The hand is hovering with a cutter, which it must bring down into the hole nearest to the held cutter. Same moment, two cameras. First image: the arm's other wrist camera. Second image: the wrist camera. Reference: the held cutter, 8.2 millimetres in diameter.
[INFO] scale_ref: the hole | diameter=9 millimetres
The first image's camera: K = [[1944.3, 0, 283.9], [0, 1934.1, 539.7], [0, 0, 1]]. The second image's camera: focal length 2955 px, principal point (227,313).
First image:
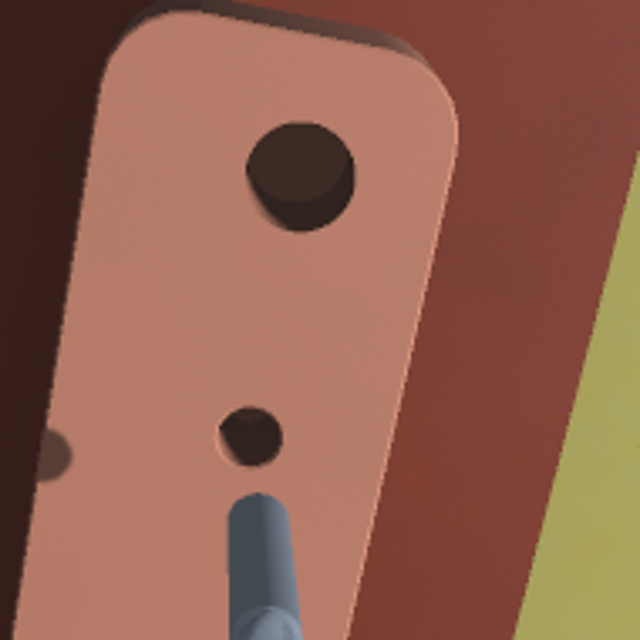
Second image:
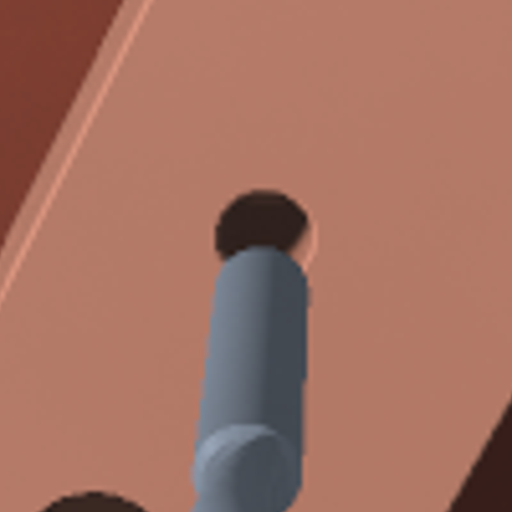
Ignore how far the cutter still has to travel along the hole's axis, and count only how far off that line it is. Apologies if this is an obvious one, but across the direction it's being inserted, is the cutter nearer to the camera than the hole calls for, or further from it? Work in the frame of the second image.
nearer

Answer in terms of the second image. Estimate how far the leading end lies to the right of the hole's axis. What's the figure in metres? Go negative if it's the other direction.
0.000
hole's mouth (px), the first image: (248,438)
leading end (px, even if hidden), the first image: (258,520)
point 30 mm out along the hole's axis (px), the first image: (248,507)
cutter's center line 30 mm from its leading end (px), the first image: (263,605)
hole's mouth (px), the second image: (265,237)
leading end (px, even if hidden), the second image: (261,288)
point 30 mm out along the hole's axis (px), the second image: (264,352)
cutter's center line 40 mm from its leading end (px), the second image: (247,473)
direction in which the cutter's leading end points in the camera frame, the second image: [0.04, -0.35, 0.94]
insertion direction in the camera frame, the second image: [0.02, -0.35, 0.94]
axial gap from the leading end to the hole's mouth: 0.025 m
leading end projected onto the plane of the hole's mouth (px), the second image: (263,199)
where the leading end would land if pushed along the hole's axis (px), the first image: (257,462)

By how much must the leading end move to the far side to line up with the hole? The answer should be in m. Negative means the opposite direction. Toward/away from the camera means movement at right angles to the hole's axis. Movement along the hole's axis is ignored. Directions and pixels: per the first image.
-0.004
